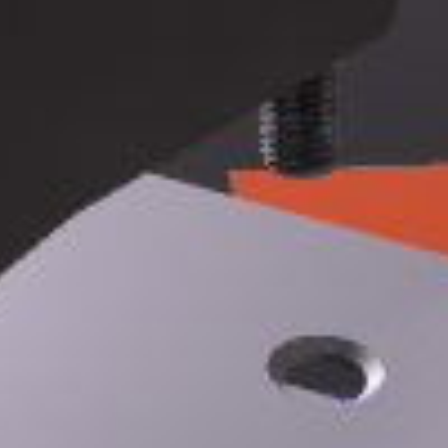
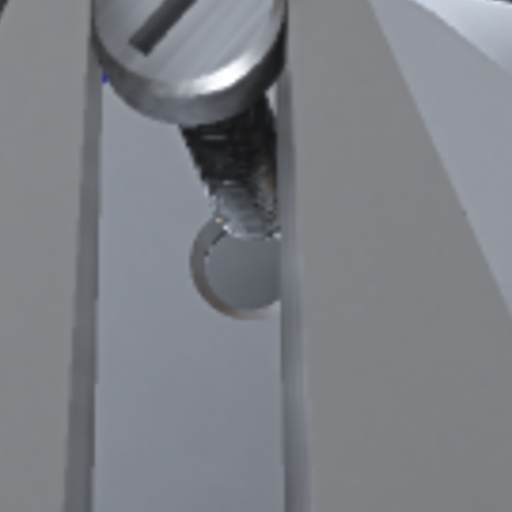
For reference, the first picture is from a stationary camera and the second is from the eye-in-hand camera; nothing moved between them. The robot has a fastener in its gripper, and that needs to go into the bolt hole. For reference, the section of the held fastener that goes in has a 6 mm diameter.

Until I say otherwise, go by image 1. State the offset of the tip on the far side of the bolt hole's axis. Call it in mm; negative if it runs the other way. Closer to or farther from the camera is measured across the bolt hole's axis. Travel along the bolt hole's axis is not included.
-1.6
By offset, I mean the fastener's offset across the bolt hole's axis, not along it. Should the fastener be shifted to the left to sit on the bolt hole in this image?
No
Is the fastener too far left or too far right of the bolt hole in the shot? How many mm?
Left, 3.4 mm
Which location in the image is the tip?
[301, 163]
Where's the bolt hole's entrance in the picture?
[325, 369]
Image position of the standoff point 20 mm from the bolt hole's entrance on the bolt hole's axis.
[345, 163]
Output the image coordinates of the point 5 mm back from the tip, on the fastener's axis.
[300, 104]
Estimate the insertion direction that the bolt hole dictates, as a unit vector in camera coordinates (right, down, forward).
[-0.04, 0.76, 0.65]
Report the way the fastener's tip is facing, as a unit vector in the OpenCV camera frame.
[0.03, 0.85, 0.53]
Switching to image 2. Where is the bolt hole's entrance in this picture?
[249, 262]
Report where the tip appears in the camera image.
[255, 201]
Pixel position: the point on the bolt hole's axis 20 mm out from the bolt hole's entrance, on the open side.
[256, 154]
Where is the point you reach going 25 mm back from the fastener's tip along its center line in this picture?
[195, 34]
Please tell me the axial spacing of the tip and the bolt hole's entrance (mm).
20.7 mm
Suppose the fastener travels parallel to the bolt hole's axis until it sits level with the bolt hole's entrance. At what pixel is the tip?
[248, 309]
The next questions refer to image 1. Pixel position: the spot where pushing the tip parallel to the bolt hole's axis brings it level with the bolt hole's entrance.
[281, 377]
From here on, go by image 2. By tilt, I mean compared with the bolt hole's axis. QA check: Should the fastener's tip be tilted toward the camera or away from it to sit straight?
The tip should be tilted 2° toward the camera.
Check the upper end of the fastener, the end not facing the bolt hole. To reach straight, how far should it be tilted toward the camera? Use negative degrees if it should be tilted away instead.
-2°
